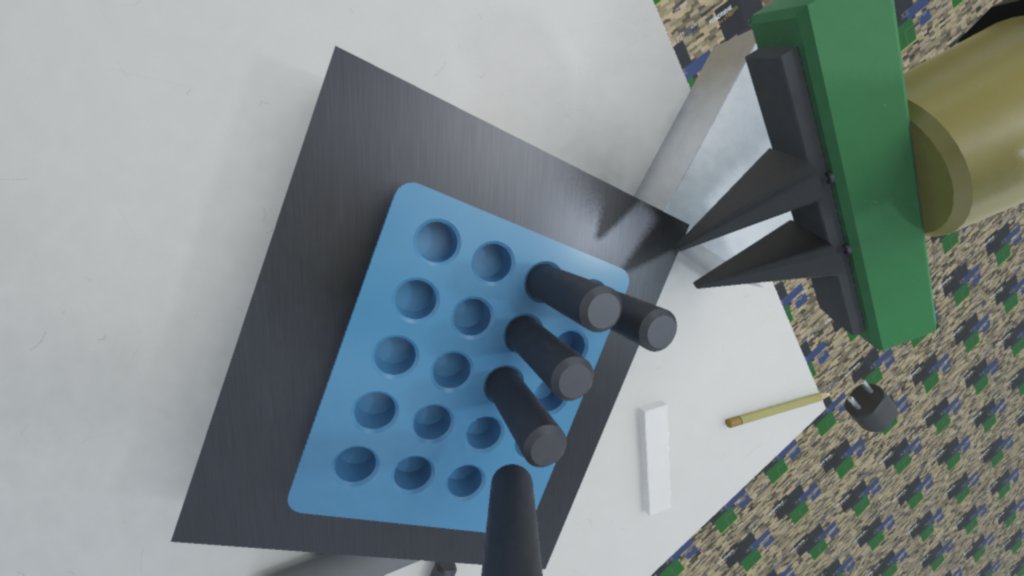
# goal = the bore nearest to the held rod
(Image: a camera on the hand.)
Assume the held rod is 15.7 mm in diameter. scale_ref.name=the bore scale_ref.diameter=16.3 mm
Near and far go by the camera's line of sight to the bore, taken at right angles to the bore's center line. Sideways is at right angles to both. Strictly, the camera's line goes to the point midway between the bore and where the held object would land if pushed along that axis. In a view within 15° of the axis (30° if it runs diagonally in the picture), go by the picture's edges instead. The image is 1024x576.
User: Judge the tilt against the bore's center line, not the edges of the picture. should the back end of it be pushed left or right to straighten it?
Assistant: right
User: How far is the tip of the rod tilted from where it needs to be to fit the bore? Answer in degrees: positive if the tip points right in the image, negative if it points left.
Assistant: +11.8°
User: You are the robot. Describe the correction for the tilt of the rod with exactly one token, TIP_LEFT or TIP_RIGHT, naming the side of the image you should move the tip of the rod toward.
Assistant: TIP_LEFT
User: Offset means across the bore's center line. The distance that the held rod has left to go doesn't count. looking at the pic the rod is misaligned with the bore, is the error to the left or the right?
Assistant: to the right
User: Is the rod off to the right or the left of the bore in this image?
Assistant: The right
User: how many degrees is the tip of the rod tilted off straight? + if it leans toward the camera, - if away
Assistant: -17.6°
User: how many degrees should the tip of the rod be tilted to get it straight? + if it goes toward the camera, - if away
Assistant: +17.6°
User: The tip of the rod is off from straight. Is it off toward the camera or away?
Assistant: away
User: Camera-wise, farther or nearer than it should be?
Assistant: Farther
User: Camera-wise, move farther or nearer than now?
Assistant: Nearer
